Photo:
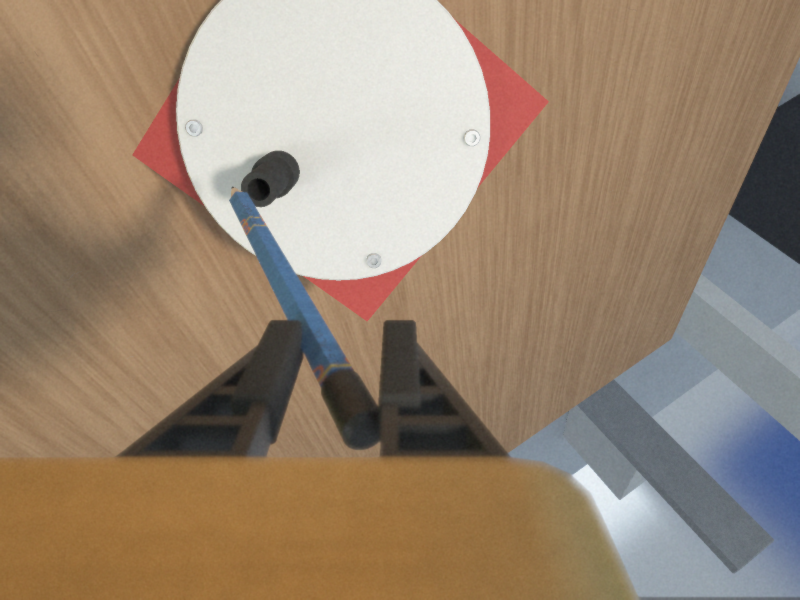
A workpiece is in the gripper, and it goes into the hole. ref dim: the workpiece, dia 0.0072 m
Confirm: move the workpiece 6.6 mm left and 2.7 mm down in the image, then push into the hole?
No. That move goes the wrong way. Tilt the workpiece's back end 22 degrees left and 5 degrees up in the image, pivoting on its leading end. Shift the workpiece 6.6 mm right and 2.7 mm down in the image. Then push it straight in.
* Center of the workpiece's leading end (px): [232, 187]
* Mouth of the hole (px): [258, 189]
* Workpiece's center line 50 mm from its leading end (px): [258, 234]
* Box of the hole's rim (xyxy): [247, 178, 270, 200]
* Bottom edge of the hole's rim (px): [259, 200]
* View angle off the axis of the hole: 17 degrees
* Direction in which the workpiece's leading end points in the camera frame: [-0.37, -0.41, 0.83]
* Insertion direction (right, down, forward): [0.00, -0.36, 0.93]
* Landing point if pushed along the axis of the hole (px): [239, 182]
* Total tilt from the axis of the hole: 22 degrees
